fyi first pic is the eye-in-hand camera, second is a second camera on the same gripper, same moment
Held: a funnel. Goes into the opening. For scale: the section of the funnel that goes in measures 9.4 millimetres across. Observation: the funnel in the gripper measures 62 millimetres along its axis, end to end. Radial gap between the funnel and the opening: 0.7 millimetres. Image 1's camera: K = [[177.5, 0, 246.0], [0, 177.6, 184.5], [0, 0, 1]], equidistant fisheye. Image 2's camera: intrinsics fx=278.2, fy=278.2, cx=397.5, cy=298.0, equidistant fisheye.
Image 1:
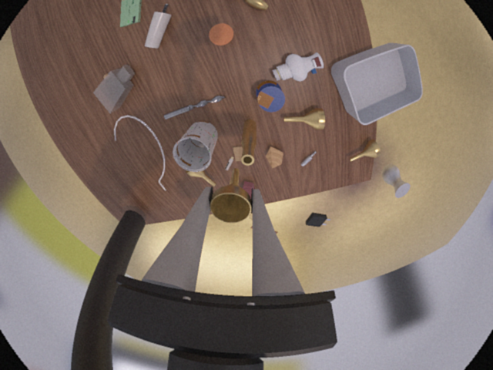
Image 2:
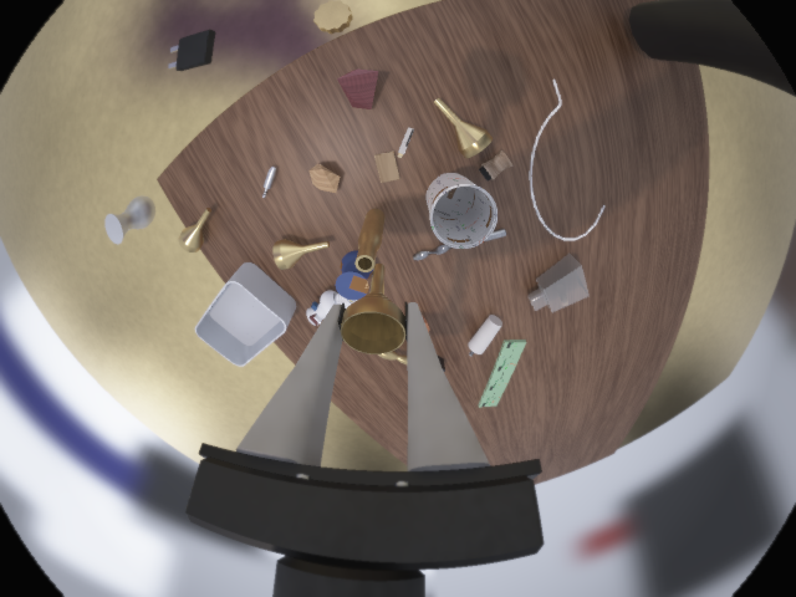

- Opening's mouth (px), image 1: (247, 160)
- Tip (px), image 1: (235, 170)
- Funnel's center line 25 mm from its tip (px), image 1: (234, 183)
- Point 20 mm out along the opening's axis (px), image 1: (246, 170)
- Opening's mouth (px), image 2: (365, 263)
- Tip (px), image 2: (379, 267)
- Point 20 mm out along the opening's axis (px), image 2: (362, 277)
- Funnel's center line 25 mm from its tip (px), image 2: (377, 290)
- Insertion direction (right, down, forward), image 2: [0.00, -0.58, 0.81]
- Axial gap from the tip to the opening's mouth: 15.8 mm
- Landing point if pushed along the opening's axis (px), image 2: (380, 257)
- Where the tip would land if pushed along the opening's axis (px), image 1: (237, 162)
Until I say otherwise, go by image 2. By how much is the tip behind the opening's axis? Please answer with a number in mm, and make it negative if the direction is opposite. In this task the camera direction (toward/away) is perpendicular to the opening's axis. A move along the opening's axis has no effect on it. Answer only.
-7.6
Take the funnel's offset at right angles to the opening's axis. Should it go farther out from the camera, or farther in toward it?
Farther out from the camera, 7.6 mm.
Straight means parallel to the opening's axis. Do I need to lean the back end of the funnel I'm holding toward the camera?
Yes.
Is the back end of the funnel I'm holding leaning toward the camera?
No.
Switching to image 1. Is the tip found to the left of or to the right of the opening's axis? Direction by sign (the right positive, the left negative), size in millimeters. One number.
-12.1
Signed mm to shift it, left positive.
-12.1 mm
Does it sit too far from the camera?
Yes.
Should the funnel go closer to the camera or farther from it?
Closer
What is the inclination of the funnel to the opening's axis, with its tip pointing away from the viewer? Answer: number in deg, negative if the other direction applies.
5.9
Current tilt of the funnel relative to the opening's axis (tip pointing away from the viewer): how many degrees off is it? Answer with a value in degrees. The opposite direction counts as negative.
5.9
